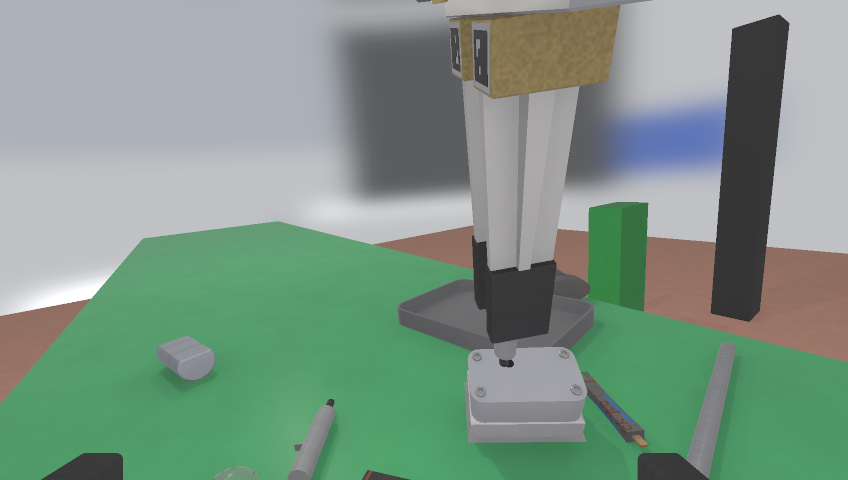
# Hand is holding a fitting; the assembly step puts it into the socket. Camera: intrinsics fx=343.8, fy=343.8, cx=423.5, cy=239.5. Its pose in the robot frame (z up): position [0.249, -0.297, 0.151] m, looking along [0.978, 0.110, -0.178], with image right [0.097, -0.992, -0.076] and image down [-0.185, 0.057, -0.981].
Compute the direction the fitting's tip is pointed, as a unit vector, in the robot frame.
[0.44, 0.03, -0.90]

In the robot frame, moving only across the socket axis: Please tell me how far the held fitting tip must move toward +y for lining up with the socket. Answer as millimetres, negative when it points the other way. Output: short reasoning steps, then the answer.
Move to the right ≈ 2.8 mm, along [-0.16, -0.98, -0.08]
Move away from the viewer ≈ 7.8 mm, along [0.90, -0.18, 0.41]
y: 2.8 × -0.98 + 7.8 × -0.18 = -4.1 mm
Answer: -4.1

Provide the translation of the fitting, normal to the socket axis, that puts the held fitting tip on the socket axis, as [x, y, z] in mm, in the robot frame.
[6.5, -4.1, 2.9]

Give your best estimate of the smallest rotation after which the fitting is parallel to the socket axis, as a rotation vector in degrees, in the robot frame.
[-1, 2, 0]

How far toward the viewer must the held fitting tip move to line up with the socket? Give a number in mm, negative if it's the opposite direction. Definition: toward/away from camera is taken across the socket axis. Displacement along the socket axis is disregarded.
-7.8

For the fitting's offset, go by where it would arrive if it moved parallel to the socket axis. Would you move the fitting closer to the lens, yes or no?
No
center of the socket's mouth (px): [508, 363]
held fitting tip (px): [503, 363]
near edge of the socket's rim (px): [508, 367]
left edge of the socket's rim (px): [503, 362]
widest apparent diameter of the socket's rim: 10 px
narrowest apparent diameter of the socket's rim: 8 px
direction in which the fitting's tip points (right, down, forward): [0.09, 0.80, 0.60]
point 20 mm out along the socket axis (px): [510, 340]
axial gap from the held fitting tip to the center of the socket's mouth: 10.2 mm
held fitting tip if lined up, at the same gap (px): [509, 351]
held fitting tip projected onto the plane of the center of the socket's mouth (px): [503, 374]
